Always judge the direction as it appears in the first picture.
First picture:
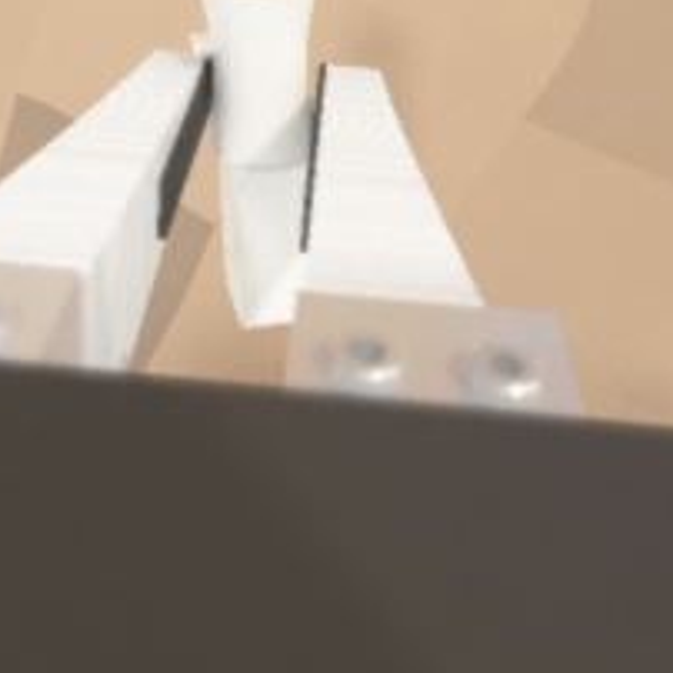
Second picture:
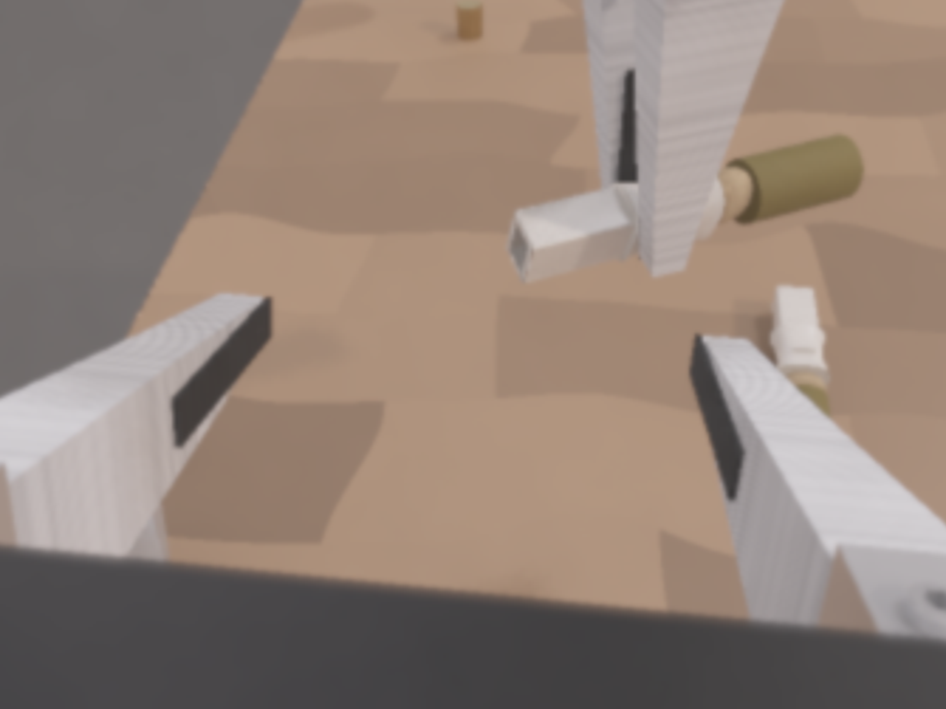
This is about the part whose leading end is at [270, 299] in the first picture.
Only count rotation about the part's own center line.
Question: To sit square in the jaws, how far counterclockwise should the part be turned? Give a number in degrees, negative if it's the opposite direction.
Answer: -16
